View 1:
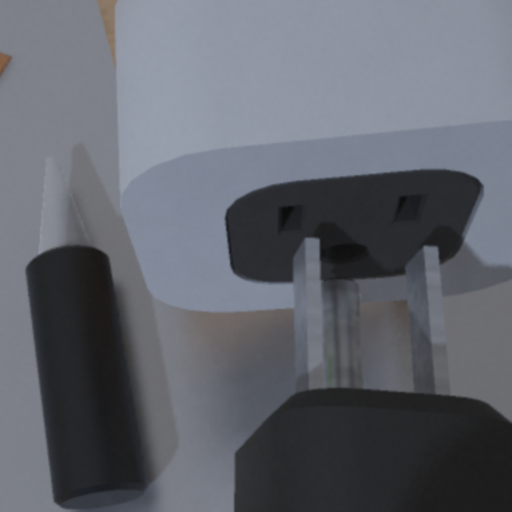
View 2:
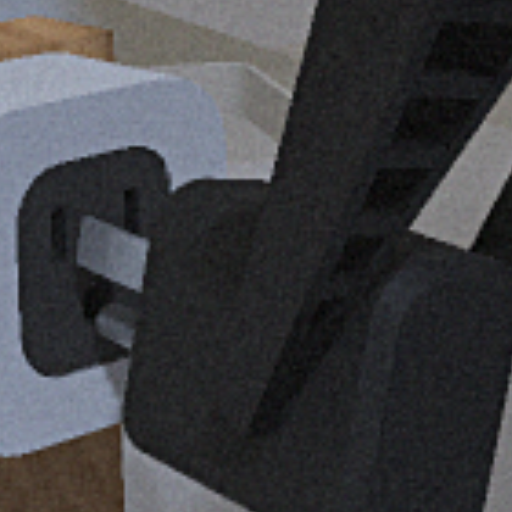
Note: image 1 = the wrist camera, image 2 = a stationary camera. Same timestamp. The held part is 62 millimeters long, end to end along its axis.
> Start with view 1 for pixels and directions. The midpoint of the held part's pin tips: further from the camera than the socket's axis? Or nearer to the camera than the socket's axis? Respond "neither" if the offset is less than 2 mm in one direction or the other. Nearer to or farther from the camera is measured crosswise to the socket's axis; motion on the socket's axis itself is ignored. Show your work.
View 1: leading end at (350, 265), socket at (346, 234)
View 2: leading end at (115, 276), socket at (98, 262)
Let g be the gap along the axis, d the offset away from view 1's camera, and s the offset to the right in view 1
s ≈ -0.1 mm
In view 1 it looks 3.6 mm out along the axis: 0.92 g + 0.4 d = 3.6
In view 2 it looks 1.1 mm across the axis (down is positive): 0.84 d - 0.54 s = 1.1
Solving: g = 3.4 mm, d = 1.2 mm
Answer: neither

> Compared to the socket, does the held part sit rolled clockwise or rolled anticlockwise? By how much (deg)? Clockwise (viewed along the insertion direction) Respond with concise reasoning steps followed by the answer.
Across its leading end, its midline runs from (289, 261) to (412, 269)
Matched to the socket, that would run from (288, 265) to (415, 265)
So it's rolled about 11° clockwise
Answer: clockwise, 11 degrees
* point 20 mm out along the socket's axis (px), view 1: (372, 405)
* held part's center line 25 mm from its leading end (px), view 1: (361, 488)
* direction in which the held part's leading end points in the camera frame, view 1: [0.08, -0.91, 0.41]
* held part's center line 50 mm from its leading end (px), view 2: (367, 388)
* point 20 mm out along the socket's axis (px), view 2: (199, 294)
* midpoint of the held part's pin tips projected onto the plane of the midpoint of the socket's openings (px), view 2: (98, 271)
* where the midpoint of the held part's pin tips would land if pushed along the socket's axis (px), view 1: (346, 239)

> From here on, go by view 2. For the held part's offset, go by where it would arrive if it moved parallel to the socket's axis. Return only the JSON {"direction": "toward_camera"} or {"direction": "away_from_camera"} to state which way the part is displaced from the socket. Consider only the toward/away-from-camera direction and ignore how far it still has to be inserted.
{"direction": "away_from_camera"}

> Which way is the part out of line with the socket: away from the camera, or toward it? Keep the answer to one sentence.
It is out of line away from the camera.
